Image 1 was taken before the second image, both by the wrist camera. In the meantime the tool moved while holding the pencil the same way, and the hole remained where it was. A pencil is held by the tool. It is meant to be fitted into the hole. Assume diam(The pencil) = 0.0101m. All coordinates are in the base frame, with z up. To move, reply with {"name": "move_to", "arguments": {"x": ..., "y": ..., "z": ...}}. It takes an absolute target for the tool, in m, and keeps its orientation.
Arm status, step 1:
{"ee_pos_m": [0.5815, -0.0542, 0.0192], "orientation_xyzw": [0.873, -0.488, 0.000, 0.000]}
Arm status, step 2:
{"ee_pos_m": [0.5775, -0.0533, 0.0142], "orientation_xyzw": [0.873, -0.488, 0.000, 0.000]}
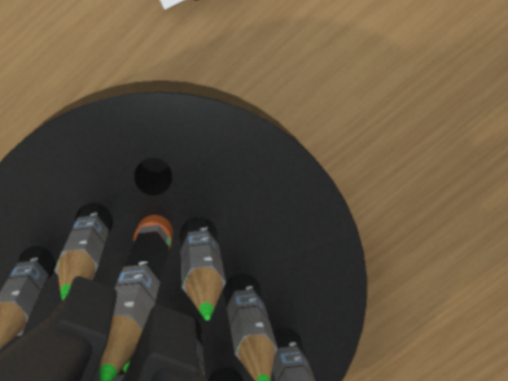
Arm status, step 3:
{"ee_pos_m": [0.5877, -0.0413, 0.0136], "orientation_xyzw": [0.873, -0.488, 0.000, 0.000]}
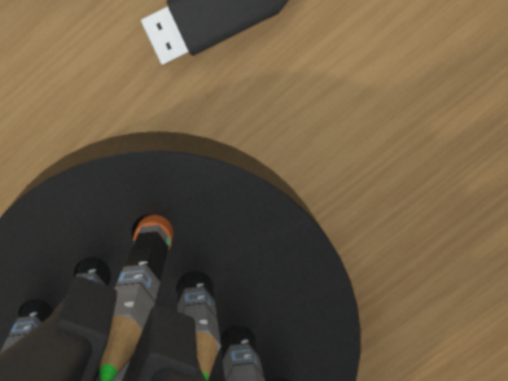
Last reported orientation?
[0.873, -0.488, 0.000, 0.000]
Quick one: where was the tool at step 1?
[0.5815, -0.0542, 0.0192]
